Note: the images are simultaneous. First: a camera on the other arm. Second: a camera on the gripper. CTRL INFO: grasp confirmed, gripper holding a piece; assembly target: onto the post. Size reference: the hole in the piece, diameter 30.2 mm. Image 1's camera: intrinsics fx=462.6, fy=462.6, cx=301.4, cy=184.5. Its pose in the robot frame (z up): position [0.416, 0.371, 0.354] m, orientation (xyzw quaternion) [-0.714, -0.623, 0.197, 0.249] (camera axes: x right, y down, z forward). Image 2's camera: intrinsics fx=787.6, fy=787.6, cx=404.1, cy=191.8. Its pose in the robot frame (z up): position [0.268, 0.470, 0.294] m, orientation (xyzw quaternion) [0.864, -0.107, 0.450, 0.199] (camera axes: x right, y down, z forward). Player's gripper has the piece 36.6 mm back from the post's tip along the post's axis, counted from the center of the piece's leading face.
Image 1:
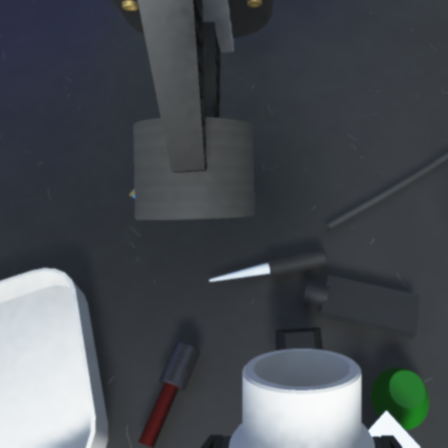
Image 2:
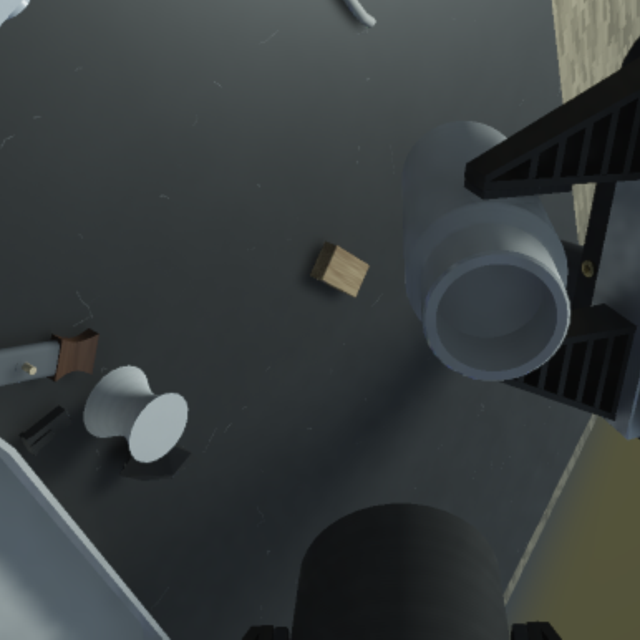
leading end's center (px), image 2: x=399, y=580
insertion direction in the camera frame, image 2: [-0.01, -0.35, 0.94]
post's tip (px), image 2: x=496, y=319
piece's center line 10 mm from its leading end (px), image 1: x=196, y=182
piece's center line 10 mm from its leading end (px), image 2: x=400, y=634
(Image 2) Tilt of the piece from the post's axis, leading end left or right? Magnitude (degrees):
0 degrees
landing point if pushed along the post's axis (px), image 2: x=398, y=439
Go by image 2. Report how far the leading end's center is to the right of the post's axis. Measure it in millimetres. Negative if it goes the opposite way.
-22.4
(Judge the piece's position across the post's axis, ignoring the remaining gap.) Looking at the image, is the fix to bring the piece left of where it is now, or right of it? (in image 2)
The fix is to bring it right.
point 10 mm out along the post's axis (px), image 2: x=503, y=346
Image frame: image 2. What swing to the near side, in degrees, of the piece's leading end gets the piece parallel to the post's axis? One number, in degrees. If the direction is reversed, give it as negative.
-1
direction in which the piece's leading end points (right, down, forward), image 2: [-0.01, -0.37, 0.93]
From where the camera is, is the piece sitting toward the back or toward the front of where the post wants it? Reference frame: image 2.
back
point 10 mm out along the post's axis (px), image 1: x=301, y=326
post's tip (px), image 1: x=301, y=366
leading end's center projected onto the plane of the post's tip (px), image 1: x=195, y=345
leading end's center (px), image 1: x=196, y=216
